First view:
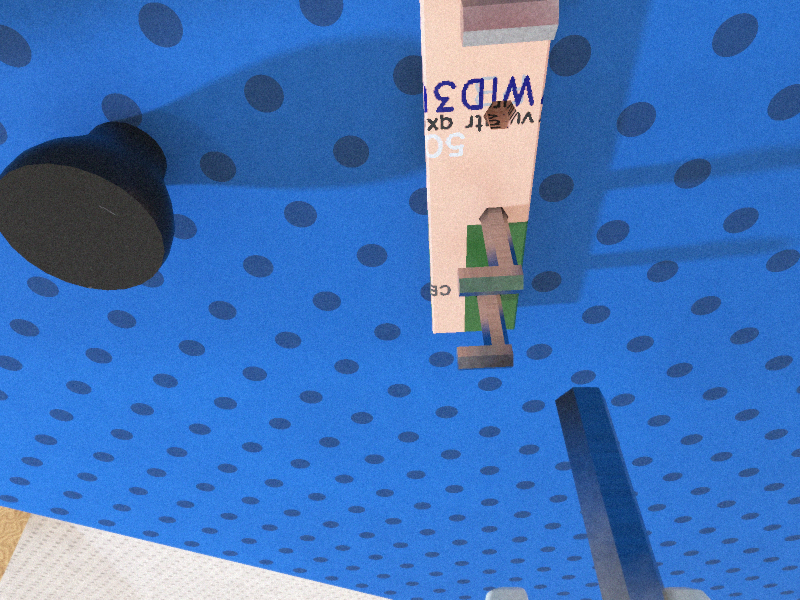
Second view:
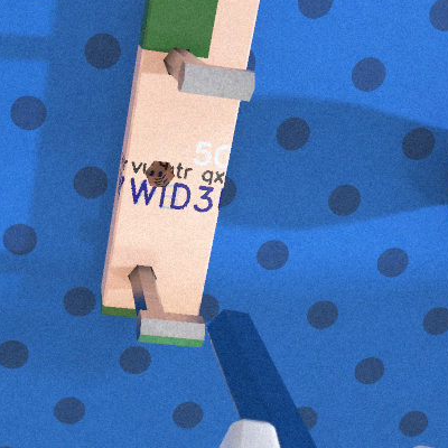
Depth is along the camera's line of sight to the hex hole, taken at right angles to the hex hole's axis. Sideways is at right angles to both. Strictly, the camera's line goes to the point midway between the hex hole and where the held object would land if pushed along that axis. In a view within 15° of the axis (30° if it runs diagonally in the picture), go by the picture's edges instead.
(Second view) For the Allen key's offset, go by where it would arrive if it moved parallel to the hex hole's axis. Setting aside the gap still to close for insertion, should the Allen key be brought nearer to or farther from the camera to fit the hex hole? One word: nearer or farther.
farther
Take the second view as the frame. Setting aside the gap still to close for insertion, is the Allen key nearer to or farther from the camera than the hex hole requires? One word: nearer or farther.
nearer
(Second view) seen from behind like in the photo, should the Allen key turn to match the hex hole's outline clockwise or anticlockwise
anticlockwise
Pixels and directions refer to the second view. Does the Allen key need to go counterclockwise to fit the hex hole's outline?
Yes
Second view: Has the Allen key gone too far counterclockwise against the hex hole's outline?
No
